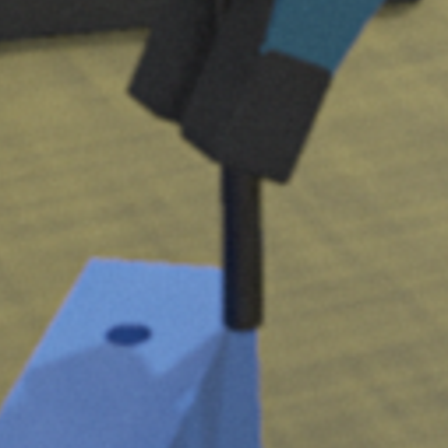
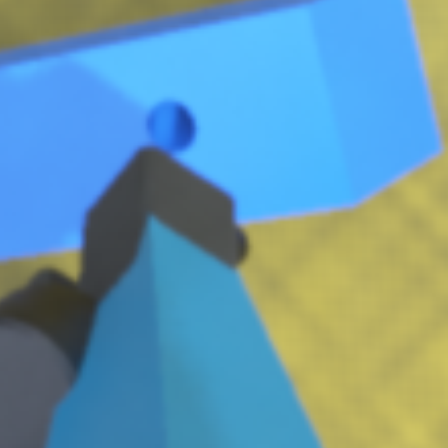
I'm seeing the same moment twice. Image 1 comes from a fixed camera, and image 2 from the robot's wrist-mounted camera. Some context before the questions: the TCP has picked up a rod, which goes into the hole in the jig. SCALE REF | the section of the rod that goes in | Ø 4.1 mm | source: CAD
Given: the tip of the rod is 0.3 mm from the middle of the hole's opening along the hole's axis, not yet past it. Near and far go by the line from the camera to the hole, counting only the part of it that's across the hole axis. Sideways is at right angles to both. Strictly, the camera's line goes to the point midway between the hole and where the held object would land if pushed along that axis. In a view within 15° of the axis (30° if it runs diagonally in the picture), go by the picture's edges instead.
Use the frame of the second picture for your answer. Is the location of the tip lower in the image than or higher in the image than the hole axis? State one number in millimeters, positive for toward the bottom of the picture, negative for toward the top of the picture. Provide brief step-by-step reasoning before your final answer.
Tip at [228, 243], hole at [171, 126]
Gap along the axis ≈ 0.3 mm
Pushed straight in, it lands at [229, 242]
Its miss has a component of 129.0 px toward the bottom of the picture
Scale that way ≈ 11.91 px/mm
Offset = 129.0 / 11.91 = 10.8 mm
=> 10.8
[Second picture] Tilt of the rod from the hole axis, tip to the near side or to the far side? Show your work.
If it were straight, the rod would be seen about 29° from end-on
It's seen about 24° from end-on
Its rear end leans 29 - 24 = 5° to the near side, so its tip points to the far side
=> far side
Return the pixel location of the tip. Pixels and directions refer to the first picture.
[242, 326]
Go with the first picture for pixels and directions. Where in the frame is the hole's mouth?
[128, 334]
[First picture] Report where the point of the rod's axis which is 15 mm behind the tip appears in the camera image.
[241, 178]
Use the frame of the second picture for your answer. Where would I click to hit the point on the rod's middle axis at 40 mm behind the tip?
[34, 381]
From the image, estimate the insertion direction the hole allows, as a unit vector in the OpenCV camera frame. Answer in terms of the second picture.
[0.49, -0.16, 0.86]
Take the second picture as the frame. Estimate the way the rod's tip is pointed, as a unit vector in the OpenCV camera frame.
[0.41, -0.15, 0.90]
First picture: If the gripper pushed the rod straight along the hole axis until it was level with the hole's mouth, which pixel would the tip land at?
[242, 329]
